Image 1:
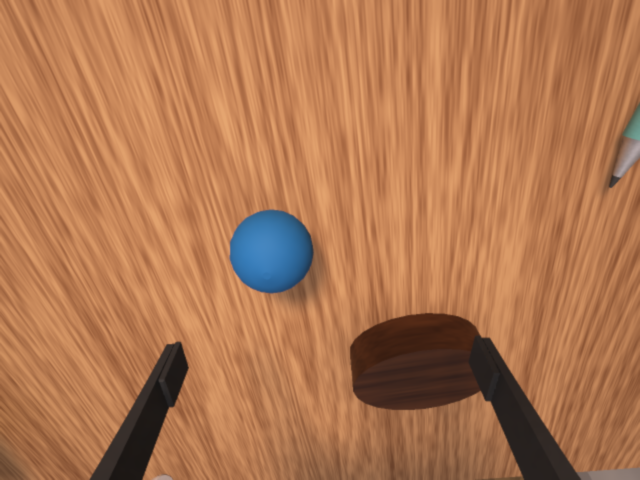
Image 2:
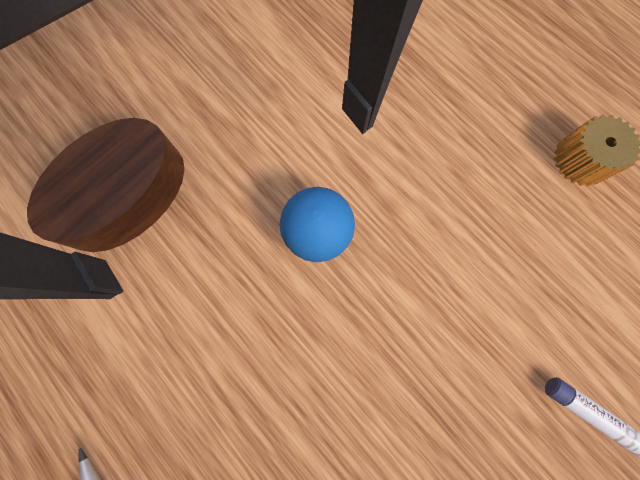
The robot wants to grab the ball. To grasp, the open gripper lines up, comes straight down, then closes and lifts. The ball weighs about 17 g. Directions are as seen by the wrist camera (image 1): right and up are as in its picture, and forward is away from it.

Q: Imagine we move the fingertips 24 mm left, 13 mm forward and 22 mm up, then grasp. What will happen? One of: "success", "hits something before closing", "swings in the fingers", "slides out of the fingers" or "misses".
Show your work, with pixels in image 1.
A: Open fingertips: (138, 292) and (399, 286)
Their height above the table: 41 mm
Way in: clear.
Between the pads: nothing. They close 4 mm short of it.
Answer: misses

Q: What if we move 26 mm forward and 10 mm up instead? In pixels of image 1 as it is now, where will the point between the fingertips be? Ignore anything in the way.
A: (326, 311)

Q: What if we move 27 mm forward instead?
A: (326, 333)

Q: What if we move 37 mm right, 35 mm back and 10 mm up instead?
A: (463, 352)

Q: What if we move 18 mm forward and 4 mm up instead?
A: (326, 329)

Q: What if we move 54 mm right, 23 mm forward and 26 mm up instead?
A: (449, 275)

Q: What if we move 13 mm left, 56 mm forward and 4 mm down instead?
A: (300, 326)
